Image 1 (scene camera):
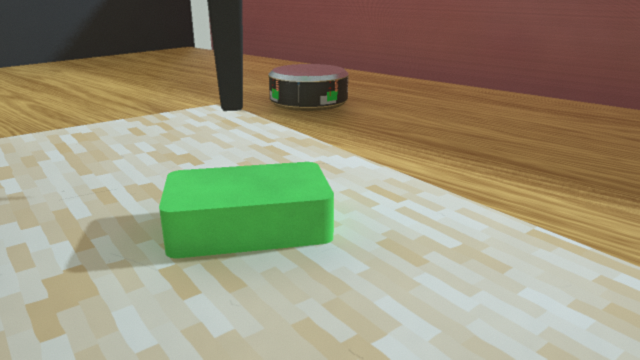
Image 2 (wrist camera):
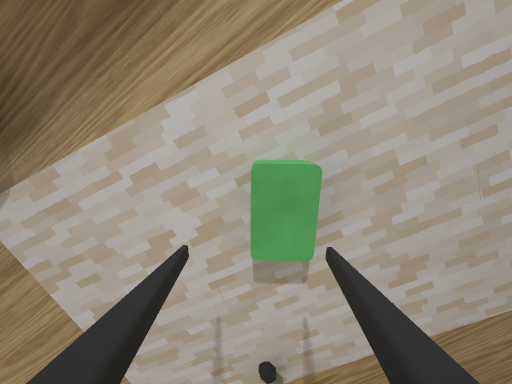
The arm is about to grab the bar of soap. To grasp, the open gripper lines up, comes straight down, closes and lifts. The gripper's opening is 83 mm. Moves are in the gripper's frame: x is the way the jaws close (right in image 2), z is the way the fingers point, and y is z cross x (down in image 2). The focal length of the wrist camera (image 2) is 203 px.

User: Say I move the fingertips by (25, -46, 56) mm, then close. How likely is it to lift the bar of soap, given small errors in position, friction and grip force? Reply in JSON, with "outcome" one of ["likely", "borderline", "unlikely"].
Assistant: {"outcome": "borderline"}
